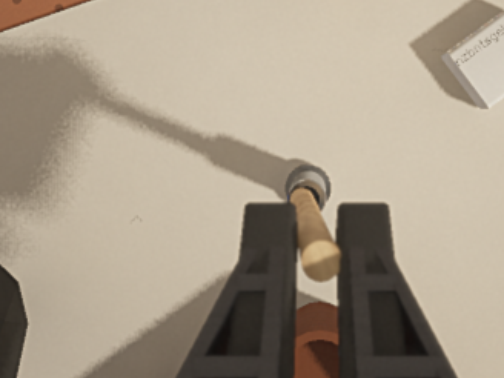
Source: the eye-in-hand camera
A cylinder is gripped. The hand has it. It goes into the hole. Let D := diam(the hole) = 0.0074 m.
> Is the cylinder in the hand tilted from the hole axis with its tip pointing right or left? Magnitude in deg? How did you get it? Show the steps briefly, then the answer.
Tip at (301, 200)
50 mm back along its center line: (319, 256)
If it were straight, that would be at (291, 255)
The difference has a component of 28.0 px right
At about 5.91 px/mm, that's 28.0 / 5.91 = 4.7 mm
Its tail end leans asin(4.7 / 50) = 5° that way, so its tip points left
Answer: left, 5 degrees
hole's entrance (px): (306, 199)
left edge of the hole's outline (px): (294, 199)
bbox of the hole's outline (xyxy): [294, 186, 319, 212]
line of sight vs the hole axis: 10 degrees
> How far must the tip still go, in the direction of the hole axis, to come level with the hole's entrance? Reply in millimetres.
Can't tell exactly when looking along the axis: about 0 to 5 mm. A look from the side would help.
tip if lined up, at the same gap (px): (306, 200)
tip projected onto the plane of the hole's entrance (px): (302, 198)
